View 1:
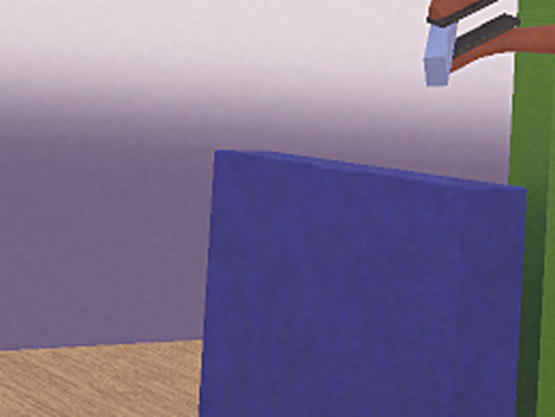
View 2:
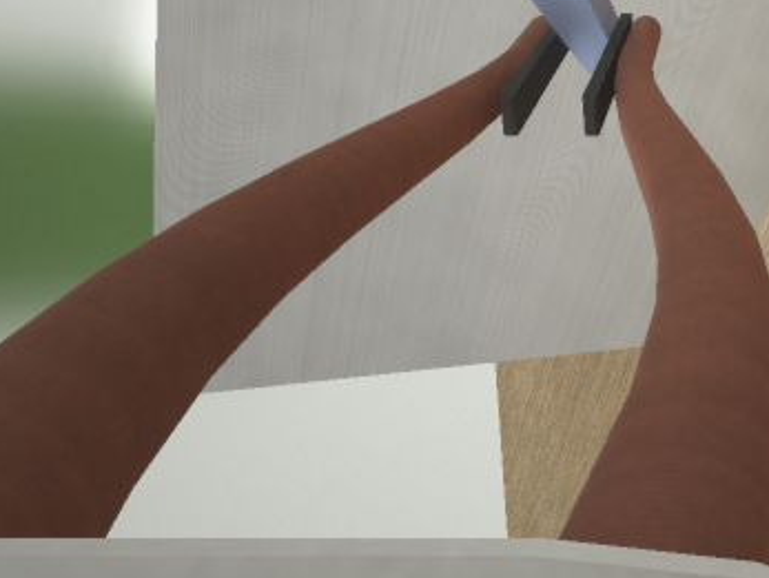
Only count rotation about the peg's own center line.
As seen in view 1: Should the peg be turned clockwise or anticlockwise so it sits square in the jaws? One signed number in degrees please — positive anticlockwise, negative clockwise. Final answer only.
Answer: -5
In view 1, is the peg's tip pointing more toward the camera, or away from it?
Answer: toward
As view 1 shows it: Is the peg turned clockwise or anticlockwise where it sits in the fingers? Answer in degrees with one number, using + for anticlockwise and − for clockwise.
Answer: +5
